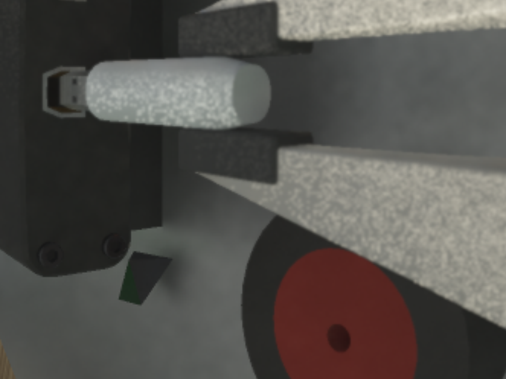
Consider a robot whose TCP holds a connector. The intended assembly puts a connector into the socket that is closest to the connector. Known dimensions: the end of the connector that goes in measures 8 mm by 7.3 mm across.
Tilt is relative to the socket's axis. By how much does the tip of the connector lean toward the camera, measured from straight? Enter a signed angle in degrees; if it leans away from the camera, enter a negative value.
7°

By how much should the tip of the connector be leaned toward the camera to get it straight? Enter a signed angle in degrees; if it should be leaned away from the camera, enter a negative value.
-7°

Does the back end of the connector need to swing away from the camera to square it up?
No

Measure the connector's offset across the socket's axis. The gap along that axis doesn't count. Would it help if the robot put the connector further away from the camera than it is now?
No

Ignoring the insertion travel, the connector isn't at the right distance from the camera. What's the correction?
Bring it closer to the camera.
